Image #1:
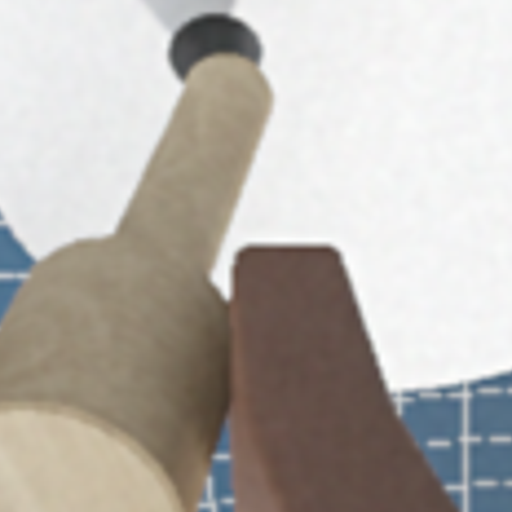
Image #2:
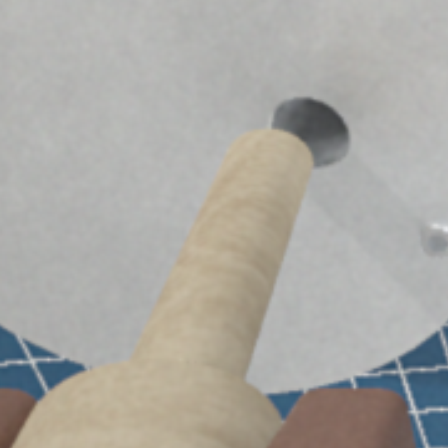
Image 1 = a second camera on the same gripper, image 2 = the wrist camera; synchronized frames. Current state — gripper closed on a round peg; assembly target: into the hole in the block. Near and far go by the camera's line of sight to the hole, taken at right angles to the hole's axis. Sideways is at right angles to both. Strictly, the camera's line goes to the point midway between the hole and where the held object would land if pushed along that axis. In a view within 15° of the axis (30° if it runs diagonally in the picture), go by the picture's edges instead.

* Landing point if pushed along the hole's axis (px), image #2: (300, 133)
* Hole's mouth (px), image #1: (215, 54)
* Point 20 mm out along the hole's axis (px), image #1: (224, 168)
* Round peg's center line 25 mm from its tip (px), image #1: (175, 223)

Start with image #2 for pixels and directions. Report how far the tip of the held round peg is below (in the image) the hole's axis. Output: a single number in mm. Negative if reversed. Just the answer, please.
-0.8

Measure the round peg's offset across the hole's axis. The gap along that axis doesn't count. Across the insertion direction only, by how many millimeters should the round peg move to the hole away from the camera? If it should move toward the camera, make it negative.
-0.8 mm
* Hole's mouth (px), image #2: (309, 133)
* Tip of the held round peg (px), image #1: (229, 96)

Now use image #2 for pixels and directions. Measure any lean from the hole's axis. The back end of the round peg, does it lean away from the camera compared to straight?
No
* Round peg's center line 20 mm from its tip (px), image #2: (228, 268)

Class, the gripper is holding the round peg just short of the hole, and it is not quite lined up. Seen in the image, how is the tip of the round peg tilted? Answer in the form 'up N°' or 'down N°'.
up 14°

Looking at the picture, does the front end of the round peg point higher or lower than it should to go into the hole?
higher
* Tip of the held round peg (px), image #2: (270, 161)
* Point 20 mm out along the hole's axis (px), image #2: (224, 215)
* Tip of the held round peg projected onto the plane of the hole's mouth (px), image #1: (225, 54)

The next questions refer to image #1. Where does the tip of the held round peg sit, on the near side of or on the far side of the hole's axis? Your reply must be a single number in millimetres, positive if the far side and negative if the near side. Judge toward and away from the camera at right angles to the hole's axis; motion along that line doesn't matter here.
0.2

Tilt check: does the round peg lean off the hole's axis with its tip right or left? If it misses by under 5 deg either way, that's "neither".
Right
